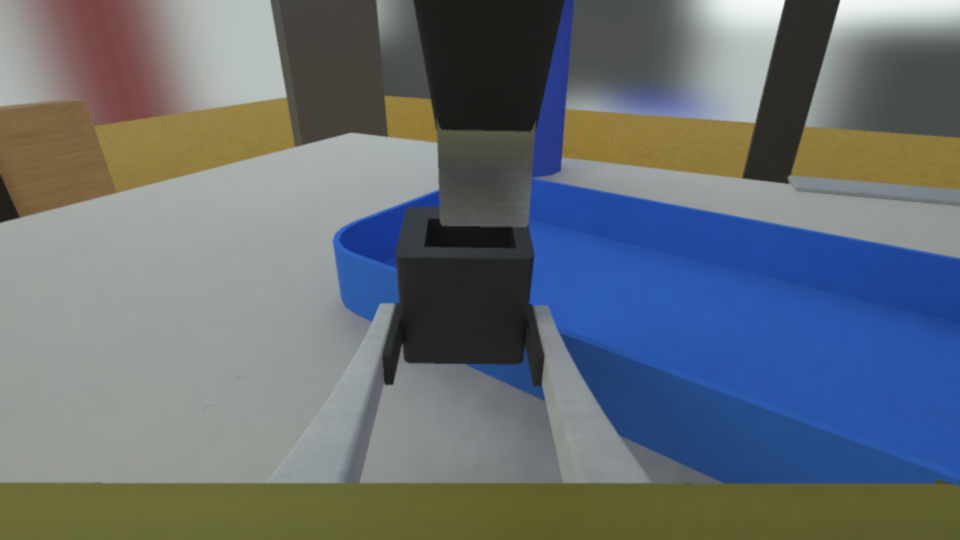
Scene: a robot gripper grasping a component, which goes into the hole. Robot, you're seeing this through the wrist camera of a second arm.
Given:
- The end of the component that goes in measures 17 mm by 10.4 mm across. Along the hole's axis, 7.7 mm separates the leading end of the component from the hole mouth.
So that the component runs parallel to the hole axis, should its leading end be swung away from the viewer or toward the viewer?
Away
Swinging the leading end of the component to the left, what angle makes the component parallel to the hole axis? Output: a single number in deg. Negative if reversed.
1
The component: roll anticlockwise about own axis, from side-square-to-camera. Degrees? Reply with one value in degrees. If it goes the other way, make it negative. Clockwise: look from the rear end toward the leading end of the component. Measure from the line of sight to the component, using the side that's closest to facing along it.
0
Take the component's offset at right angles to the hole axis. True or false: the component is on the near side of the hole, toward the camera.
True
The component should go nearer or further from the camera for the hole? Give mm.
Further, 6.4 mm.
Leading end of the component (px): (484, 215)
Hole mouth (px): (470, 232)
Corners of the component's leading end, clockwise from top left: (445, 204), (522, 205), (525, 226), (442, 225)
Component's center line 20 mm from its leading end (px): (486, 114)
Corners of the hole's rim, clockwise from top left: (428, 218), (511, 219), (516, 248), (423, 247)
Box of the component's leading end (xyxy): [442, 204, 525, 226]
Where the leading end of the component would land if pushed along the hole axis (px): (482, 248)
